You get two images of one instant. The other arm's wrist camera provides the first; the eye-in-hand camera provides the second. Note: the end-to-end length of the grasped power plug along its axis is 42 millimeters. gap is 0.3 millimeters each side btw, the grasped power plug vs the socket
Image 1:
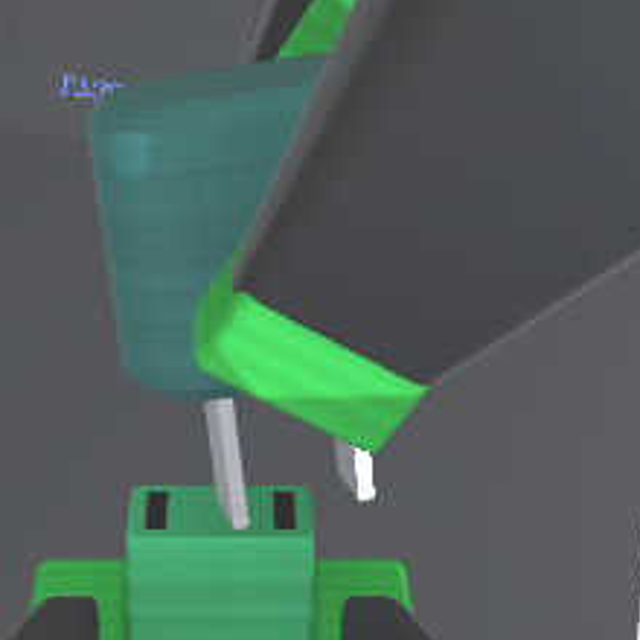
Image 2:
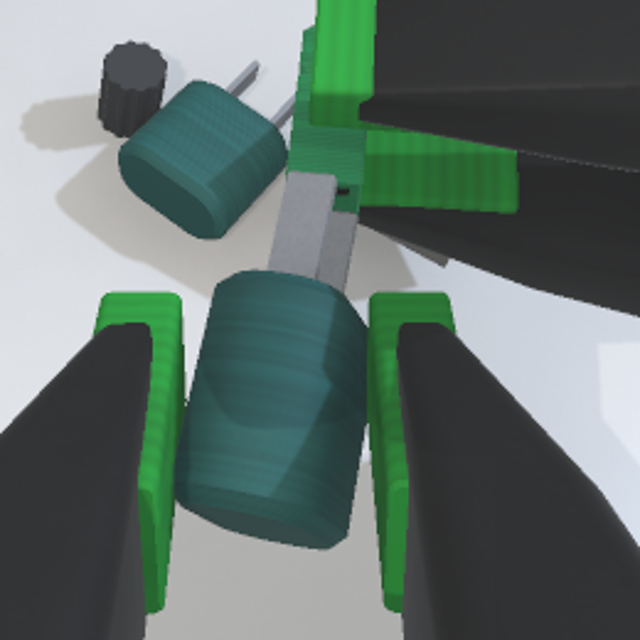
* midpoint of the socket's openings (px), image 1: x=220, y=510
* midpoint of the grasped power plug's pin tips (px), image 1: x=295, y=503
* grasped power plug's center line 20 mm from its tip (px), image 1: x=273, y=312
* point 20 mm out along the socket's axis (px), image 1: x=219, y=327
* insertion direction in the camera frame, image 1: [0.00, 0.91, 0.42]
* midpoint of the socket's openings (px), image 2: x=321, y=211
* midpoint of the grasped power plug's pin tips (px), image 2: x=324, y=193
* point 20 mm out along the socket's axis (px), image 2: x=306, y=350
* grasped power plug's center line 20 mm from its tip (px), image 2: x=295, y=341
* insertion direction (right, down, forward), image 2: [0.10, -0.82, 0.56]
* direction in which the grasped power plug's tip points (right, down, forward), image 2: [0.20, -0.87, 0.45]
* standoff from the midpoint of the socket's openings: 1 mm
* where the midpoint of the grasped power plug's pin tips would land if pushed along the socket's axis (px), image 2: x=325, y=186
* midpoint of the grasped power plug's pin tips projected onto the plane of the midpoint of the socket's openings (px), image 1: x=295, y=512
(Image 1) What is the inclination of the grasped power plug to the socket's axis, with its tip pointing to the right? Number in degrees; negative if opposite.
7
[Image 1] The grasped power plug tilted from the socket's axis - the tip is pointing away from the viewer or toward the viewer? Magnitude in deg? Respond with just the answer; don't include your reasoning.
5° toward
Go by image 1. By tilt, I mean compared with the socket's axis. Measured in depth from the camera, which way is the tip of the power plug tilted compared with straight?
Toward the camera
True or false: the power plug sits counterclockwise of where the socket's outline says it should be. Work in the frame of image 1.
True.
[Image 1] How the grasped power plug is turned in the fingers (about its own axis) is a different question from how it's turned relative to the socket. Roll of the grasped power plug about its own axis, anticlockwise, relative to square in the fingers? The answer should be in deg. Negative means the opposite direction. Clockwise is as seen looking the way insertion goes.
15
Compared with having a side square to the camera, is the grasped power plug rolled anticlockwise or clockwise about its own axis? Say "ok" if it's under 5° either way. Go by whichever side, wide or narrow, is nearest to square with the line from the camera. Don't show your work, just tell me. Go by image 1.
anticlockwise
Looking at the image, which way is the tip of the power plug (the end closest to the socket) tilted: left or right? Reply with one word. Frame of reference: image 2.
right
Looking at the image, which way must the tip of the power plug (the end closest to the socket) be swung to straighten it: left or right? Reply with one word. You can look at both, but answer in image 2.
left
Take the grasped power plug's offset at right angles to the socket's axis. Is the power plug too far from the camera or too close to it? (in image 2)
Too close to the camera, by 7 mm.
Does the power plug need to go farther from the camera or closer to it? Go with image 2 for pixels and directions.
Farther from the camera, by 7 mm.
